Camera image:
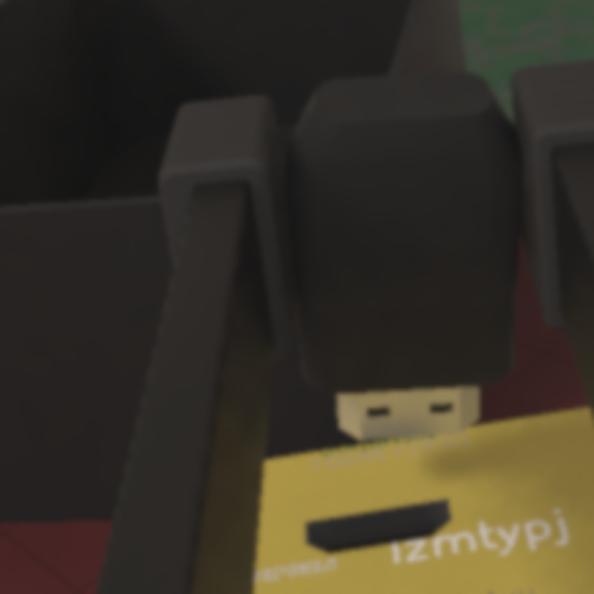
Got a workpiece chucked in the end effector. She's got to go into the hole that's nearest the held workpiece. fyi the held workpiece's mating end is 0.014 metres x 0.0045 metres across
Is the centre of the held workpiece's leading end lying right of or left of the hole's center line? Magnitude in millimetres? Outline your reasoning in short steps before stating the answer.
Lower end at [408, 421], hole at [378, 527]
Gap along the axis ≈ 8.1 mm
Pushed straight in, it lands at [419, 485]
Its miss has a component of 47.7 px right
Scale that way ≈ 9.89 px/mm
Offset = 47.7 / 9.89 = 4.8 mm
So: 4.8 mm right

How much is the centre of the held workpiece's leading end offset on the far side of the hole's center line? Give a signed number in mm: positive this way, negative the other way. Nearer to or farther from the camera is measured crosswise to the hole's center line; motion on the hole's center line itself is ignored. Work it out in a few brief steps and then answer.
Lower end at [408, 421], hole at [378, 527]
Gap along the axis ≈ 8.1 mm
Pushed straight in, it lands at [419, 485]
Its miss has a component of 34.5 px farther from the camera
Scale that way ≈ 6.67 px/mm
Offset = 34.5 / 6.67 = 5.2 mm
So: 5.2

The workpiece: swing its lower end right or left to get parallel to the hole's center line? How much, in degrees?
5° right

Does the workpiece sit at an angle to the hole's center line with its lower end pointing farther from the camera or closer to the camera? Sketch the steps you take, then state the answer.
If it were straight, the workpiece would be seen about 53° from end-on
It's seen about 41° from end-on
Its upper end leans 53 - 41 = 12° closer to the camera, so its lower end points farther from the camera
So: Farther
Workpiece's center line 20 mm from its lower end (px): [406, 275]
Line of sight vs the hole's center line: 49°
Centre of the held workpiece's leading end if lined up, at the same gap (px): [366, 462]
